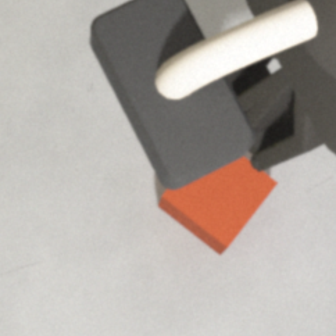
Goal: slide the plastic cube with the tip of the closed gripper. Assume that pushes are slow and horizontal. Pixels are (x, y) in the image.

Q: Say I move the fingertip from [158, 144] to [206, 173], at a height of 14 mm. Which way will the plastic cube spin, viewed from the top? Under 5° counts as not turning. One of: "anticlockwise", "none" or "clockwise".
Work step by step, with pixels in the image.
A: In the image, it goes mostly right.
The center of mass is at [216, 195].
The push's line passes above the center of mass.
Pushing right, above the center of mass, turns it clockwise.
Answer: clockwise
